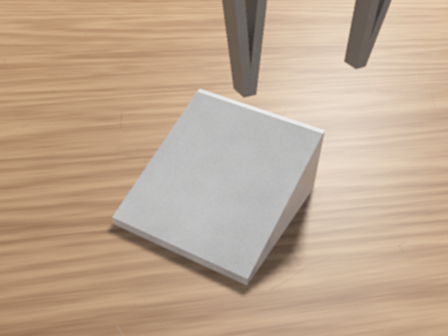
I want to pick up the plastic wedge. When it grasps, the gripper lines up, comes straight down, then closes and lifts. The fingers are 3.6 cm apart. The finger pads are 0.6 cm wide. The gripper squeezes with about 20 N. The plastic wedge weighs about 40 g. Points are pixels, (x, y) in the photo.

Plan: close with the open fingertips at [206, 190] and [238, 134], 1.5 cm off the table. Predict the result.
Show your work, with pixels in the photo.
Way in: a finger hits the plastic wedge at [250, 107].
Answer: A finger hits the plastic wedge on the way in.
